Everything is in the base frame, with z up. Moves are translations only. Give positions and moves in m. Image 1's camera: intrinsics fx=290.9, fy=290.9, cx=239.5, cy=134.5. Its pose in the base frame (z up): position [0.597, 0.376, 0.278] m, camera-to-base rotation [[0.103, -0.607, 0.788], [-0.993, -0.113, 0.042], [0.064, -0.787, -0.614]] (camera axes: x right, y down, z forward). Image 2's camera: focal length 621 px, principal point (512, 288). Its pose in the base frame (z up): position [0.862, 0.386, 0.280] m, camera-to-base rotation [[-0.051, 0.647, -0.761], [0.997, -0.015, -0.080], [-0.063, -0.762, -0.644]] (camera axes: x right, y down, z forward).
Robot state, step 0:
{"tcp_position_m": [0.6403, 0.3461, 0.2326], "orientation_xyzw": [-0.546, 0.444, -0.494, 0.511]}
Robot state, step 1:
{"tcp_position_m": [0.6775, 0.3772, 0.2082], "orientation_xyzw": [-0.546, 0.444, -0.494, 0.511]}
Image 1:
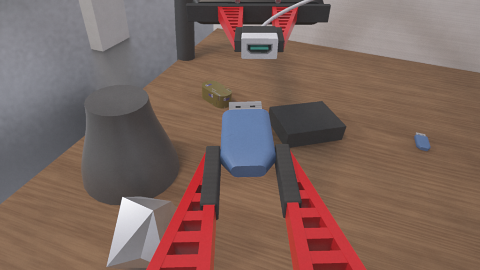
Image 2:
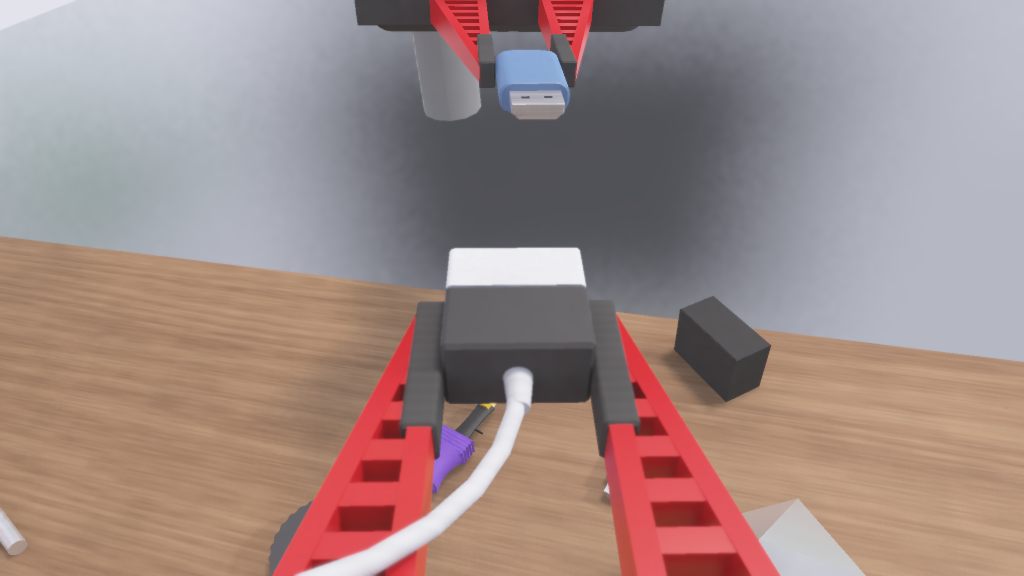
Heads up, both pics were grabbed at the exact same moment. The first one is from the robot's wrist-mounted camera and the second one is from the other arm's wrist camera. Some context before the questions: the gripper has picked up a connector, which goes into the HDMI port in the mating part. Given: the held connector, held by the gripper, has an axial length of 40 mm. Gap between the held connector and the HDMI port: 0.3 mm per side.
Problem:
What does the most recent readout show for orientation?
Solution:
[-0.546, 0.444, -0.494, 0.511]
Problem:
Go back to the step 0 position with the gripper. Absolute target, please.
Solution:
[0.6403, 0.3461, 0.2326]
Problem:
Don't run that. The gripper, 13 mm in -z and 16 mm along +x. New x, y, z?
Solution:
[0.6935, 0.3772, 0.1952]
